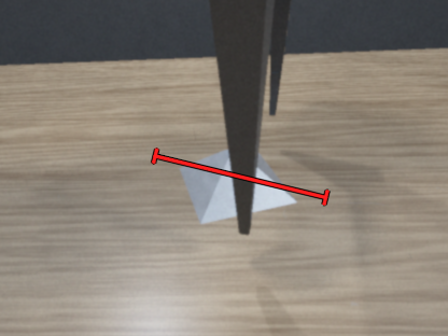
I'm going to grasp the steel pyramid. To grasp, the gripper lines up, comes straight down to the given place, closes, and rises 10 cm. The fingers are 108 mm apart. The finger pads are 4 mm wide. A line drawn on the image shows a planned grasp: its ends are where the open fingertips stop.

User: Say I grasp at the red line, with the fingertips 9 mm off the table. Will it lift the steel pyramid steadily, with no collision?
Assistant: No.
